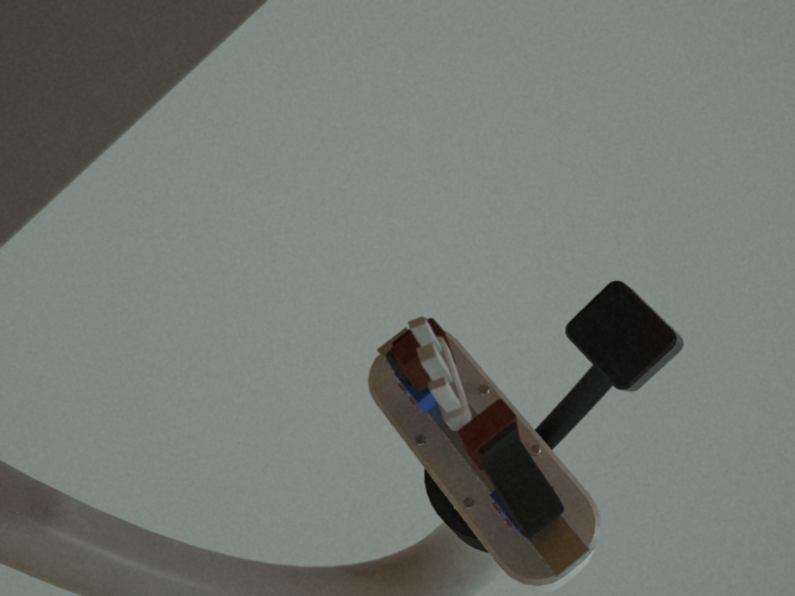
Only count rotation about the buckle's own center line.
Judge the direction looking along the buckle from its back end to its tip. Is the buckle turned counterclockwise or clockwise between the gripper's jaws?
Counterclockwise

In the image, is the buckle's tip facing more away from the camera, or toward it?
Toward

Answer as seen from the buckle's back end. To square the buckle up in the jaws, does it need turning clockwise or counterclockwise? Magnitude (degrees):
Clockwise, 20°

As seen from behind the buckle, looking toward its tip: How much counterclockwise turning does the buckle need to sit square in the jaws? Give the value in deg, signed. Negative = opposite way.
-20

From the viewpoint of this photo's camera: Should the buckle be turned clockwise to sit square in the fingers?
No
